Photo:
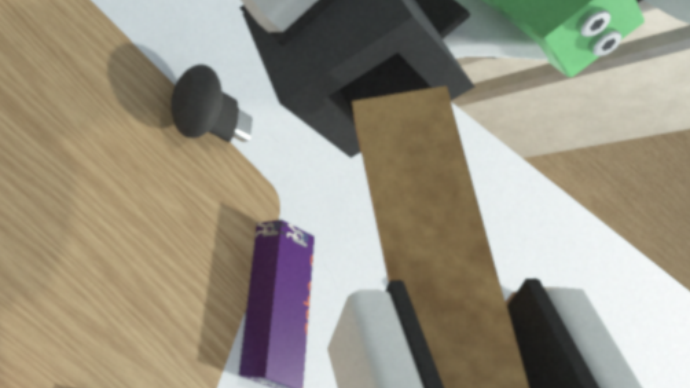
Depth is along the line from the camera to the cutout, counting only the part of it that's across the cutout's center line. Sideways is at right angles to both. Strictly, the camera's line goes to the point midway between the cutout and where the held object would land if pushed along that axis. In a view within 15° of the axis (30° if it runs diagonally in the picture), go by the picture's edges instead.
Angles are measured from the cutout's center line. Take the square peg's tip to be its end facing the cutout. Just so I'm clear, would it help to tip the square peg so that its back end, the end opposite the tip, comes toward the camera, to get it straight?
Yes
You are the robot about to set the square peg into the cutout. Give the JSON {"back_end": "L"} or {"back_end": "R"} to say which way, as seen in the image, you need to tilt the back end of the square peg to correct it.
{"back_end": "R"}
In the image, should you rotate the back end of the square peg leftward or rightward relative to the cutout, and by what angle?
Rightward, 14.8°
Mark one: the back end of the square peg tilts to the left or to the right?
left
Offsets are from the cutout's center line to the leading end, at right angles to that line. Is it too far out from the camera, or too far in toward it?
Too far in toward the camera, 3 mm.
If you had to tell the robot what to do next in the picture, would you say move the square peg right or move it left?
I'd say move it left.
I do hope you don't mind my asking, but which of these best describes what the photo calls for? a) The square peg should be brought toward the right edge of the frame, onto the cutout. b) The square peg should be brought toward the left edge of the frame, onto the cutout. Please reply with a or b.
b
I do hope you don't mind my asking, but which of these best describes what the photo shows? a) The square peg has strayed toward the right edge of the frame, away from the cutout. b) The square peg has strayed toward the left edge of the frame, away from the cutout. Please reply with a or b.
a
